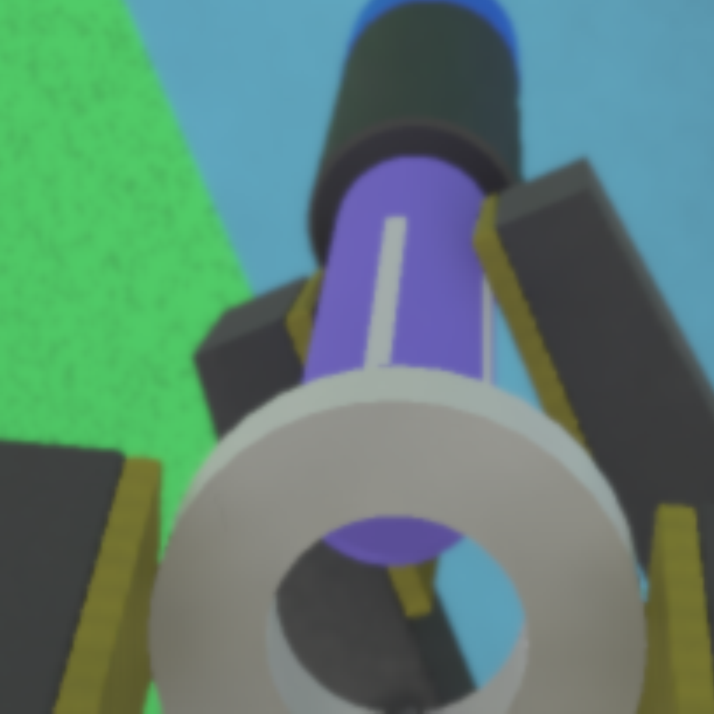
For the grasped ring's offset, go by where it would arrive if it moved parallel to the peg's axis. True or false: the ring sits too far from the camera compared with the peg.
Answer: True
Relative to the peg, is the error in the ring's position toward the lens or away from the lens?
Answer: Away from the lens
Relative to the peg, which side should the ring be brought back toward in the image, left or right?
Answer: Left
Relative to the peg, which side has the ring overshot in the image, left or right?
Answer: Right
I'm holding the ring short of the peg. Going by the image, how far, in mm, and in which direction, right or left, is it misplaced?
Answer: 1.2 mm, right
